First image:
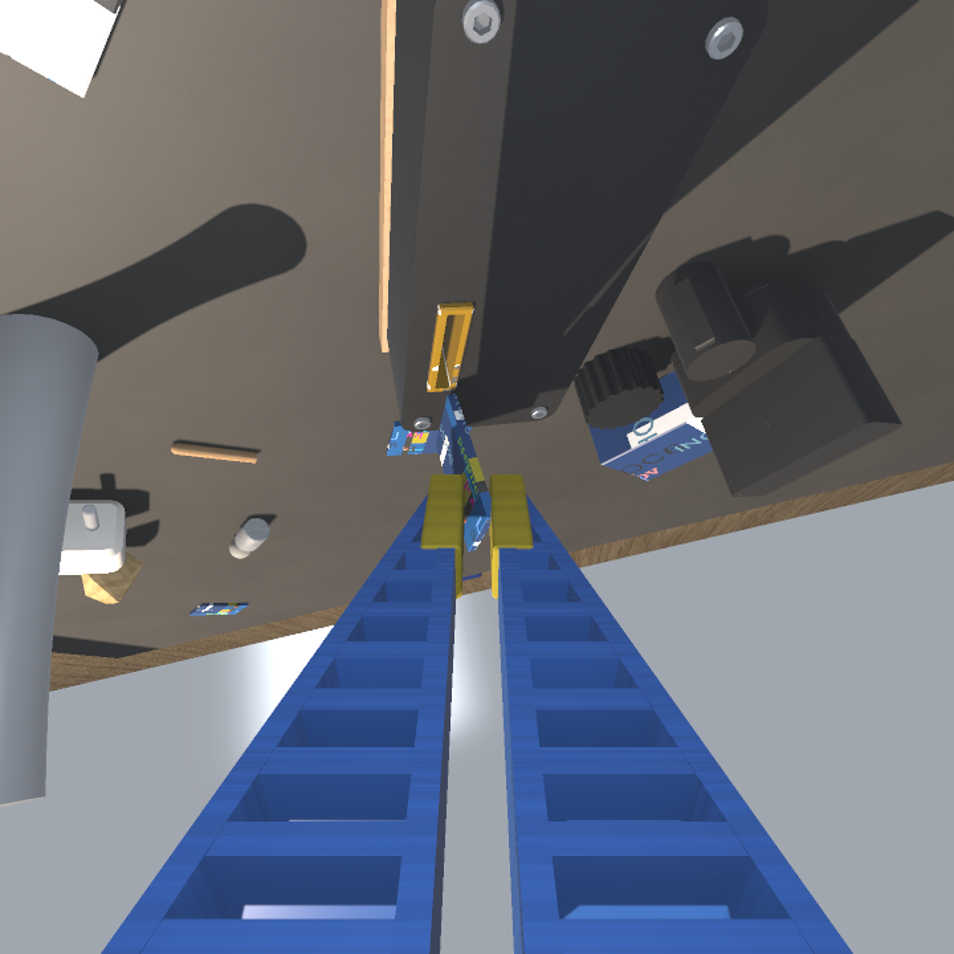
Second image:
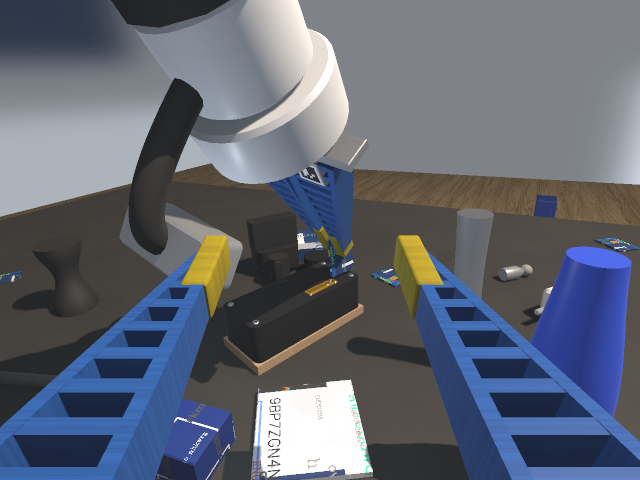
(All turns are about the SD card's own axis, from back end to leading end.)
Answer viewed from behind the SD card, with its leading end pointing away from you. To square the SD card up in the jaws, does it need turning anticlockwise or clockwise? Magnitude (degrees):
11 degrees anticlockwise
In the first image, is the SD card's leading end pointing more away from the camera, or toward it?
away
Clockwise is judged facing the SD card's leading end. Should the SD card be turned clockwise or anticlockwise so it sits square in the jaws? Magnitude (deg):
11 degrees clockwise
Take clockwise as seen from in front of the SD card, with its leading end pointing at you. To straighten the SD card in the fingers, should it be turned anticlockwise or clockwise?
clockwise
